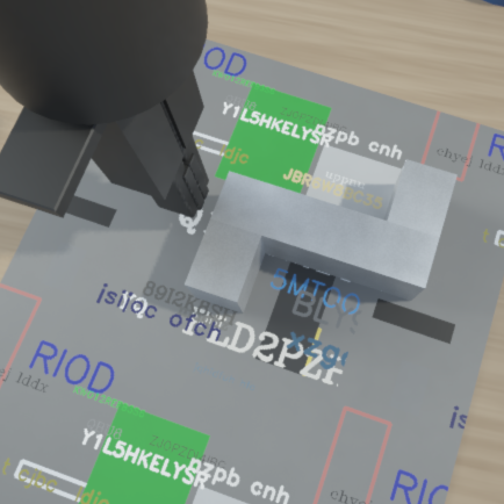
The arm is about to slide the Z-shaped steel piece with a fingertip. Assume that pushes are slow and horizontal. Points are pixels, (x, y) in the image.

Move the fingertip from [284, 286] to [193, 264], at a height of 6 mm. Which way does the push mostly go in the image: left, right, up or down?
left

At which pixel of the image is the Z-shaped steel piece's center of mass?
[322, 238]

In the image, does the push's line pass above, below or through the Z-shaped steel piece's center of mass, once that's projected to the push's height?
Below it

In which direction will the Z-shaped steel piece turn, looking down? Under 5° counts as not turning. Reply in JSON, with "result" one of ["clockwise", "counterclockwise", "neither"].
{"result": "clockwise"}
